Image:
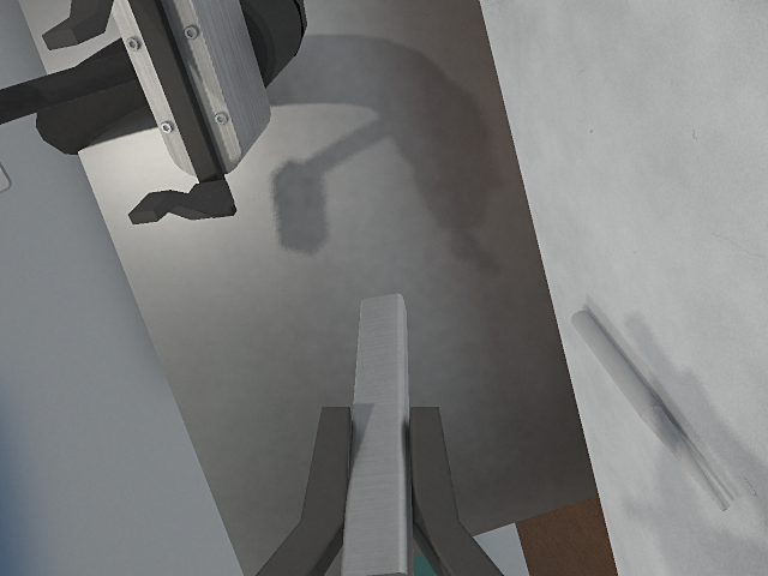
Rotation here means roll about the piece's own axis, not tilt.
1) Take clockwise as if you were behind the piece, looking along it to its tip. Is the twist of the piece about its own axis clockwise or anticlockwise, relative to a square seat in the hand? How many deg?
13 degrees anticlockwise
